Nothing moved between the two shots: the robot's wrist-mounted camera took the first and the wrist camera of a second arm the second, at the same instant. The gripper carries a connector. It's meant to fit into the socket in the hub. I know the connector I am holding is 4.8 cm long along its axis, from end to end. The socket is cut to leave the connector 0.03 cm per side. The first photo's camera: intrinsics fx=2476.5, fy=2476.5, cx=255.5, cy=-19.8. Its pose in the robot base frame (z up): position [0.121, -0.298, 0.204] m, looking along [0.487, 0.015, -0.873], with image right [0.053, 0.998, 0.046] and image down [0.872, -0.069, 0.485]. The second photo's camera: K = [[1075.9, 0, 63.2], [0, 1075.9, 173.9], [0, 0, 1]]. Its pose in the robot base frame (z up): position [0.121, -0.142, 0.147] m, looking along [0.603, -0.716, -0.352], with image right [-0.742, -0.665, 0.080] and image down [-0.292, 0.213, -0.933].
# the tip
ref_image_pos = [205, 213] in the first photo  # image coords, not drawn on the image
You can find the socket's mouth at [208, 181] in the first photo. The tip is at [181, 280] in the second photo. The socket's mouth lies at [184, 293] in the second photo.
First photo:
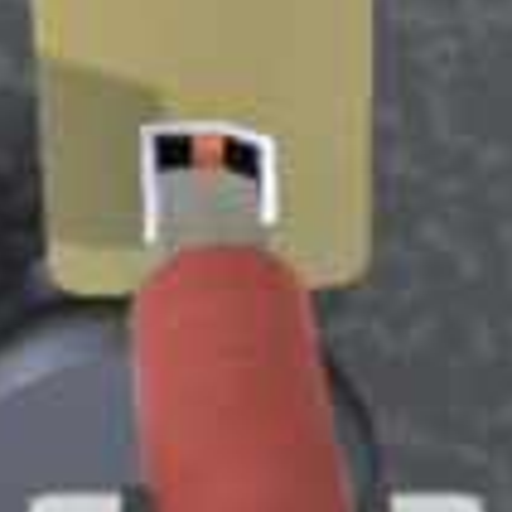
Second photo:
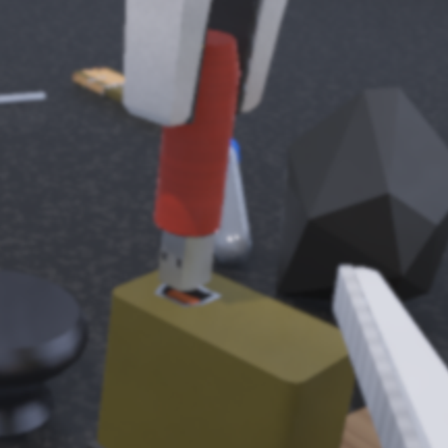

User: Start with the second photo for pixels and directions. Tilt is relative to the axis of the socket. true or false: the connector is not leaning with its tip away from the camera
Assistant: false

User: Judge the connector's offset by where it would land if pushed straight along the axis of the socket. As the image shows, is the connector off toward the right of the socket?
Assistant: No

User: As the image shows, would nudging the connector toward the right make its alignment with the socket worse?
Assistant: No

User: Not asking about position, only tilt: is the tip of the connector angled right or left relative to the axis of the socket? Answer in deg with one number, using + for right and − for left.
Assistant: 1.3

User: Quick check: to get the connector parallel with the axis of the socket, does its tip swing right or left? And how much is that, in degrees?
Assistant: 1.3 degrees left

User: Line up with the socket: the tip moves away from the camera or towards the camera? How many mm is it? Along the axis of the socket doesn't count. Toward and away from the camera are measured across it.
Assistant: 1.0 mm towards

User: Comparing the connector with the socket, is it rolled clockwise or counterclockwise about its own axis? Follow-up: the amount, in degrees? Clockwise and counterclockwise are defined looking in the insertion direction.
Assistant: 0.6 degrees clockwise
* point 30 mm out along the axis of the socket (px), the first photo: [223, 452]
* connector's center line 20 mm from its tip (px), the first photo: [229, 386]
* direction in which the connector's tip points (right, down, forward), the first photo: [-0.10, -0.48, 0.87]
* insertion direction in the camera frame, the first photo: [-0.05, -0.49, 0.87]
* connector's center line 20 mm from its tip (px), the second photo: [191, 185]
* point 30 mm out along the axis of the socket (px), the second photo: [204, 145]
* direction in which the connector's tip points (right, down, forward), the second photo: [-0.05, 0.92, 0.39]
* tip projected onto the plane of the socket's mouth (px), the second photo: [180, 290]
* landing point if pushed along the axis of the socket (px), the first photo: [204, 197]

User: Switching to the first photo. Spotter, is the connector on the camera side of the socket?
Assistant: No
